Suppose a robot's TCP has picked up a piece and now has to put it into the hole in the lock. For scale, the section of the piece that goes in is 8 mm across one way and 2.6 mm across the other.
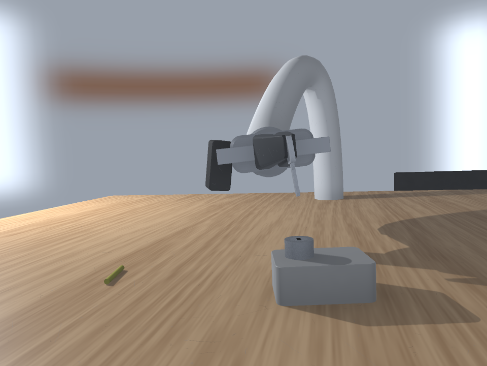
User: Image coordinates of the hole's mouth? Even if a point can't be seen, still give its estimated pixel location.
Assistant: [298, 239]
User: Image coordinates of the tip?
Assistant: [298, 196]
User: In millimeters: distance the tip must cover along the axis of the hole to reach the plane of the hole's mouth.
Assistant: 34.8 mm
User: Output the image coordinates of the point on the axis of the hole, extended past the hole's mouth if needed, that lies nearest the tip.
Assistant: [297, 195]
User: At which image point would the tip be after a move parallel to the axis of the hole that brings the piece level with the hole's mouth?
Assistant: [299, 239]
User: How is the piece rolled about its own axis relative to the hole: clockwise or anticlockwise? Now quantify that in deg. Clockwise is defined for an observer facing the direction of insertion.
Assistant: Unclear from this view: probably between 22° clockwise and 24° anticlockwise. I'd look again from closer, or from another side.
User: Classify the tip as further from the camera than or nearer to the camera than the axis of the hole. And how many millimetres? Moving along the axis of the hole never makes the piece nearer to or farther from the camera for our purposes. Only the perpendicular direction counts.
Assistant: Hard to tell from this view: somewhere between 10.0 mm nearer and 5.0 mm further. I'd look again from closer, or from another side.
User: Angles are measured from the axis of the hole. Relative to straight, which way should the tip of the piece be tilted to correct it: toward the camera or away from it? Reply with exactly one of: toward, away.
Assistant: away
